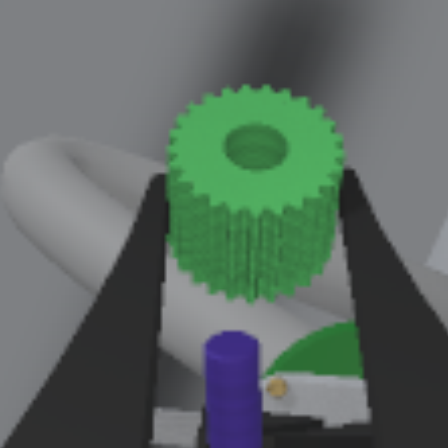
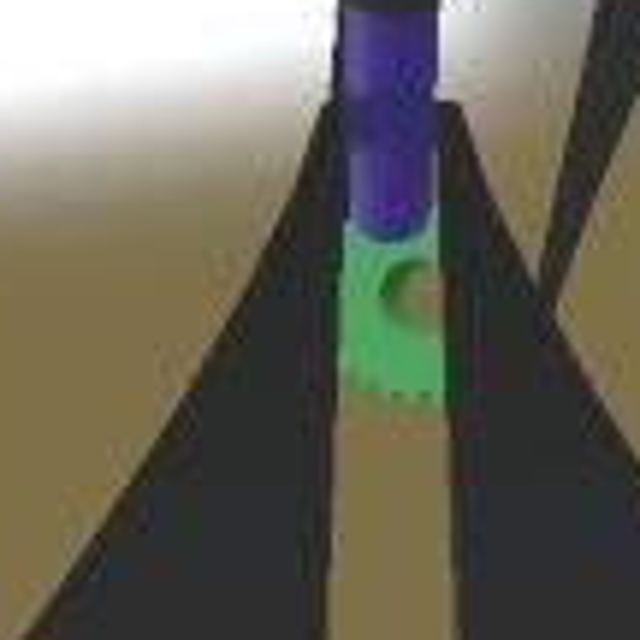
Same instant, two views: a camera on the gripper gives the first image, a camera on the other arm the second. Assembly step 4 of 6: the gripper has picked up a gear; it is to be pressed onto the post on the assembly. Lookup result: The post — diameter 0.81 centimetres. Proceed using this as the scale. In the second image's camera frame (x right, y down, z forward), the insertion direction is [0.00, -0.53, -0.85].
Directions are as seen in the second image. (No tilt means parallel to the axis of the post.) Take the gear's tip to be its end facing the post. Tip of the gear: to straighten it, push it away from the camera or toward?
Away

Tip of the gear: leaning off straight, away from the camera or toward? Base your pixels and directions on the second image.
Toward

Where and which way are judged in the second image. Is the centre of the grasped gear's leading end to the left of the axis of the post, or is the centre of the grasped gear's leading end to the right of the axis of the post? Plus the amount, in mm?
2.8 mm right

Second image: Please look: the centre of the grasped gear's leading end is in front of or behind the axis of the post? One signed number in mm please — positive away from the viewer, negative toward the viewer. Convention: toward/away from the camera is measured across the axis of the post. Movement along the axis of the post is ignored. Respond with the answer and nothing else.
-2.8

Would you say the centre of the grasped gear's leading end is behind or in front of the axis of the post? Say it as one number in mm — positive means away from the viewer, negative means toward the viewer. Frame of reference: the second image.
-2.8

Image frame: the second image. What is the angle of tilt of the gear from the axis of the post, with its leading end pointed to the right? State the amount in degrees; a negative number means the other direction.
-8.3

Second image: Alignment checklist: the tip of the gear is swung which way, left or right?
left
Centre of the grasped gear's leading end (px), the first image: (250, 237)
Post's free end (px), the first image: (231, 343)
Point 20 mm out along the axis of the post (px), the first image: (225, 218)
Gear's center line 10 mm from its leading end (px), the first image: (253, 189)
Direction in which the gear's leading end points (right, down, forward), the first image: [-0.05, 0.70, 0.71]
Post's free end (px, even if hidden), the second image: (391, 209)
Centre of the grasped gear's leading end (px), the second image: (417, 296)
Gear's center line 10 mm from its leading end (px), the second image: (429, 297)
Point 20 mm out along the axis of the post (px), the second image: (391, 287)
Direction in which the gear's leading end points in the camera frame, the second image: [-0.15, -0.16, -0.98]
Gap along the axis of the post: 15.9 mm
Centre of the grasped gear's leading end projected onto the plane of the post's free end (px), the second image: (418, 235)
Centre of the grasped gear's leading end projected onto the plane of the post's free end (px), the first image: (254, 334)
